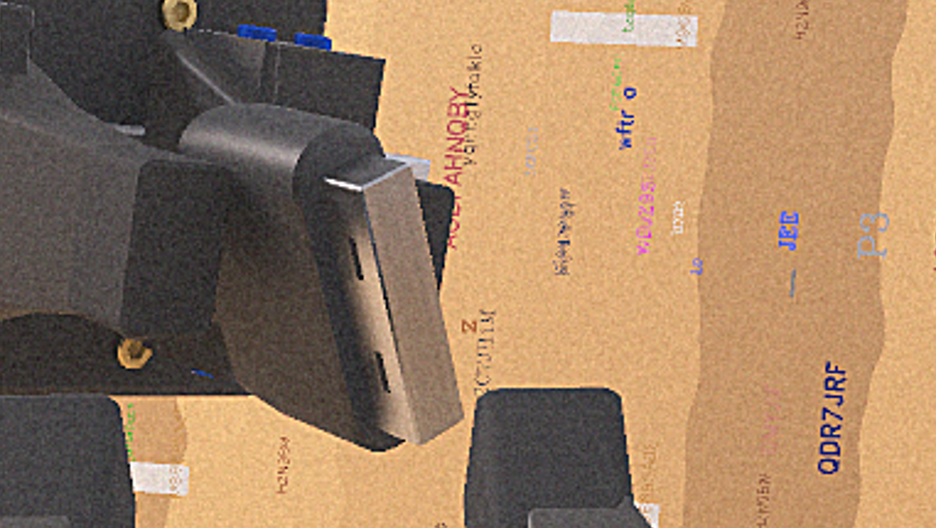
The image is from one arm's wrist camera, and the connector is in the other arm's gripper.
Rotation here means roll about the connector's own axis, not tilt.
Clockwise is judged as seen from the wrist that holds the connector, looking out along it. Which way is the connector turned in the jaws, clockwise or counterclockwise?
clockwise
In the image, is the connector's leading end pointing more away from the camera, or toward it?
toward
